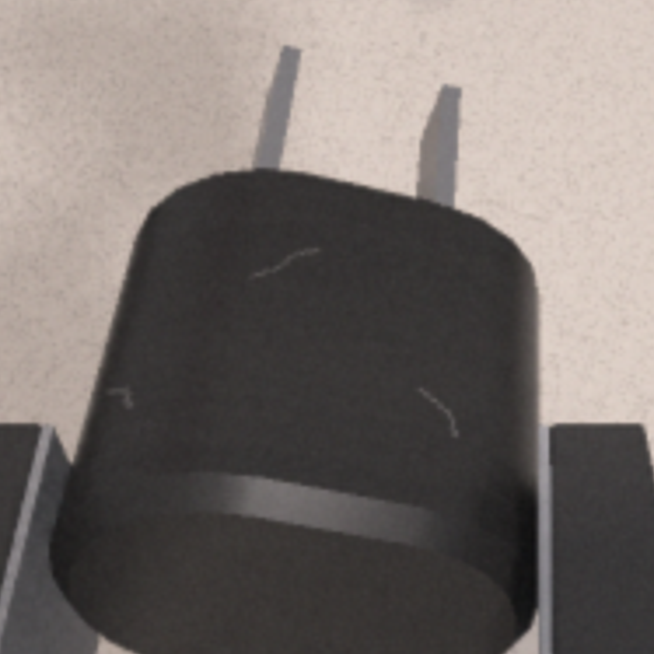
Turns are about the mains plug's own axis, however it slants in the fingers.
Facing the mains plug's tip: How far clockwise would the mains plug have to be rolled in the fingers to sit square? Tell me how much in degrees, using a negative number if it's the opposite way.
18
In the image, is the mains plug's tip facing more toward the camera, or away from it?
Away
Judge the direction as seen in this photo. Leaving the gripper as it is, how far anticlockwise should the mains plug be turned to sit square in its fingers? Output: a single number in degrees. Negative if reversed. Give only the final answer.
18
